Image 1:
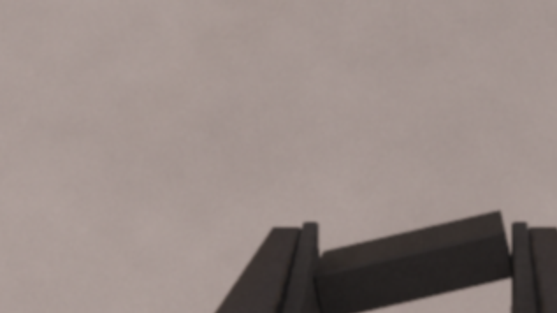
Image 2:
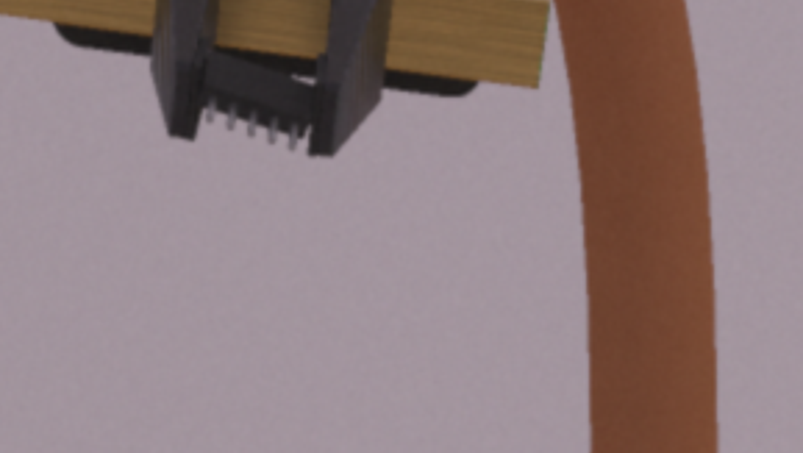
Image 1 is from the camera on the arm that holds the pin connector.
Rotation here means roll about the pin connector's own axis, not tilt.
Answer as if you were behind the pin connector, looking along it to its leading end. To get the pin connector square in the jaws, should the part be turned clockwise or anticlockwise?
Clockwise
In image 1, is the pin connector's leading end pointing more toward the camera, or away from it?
Away
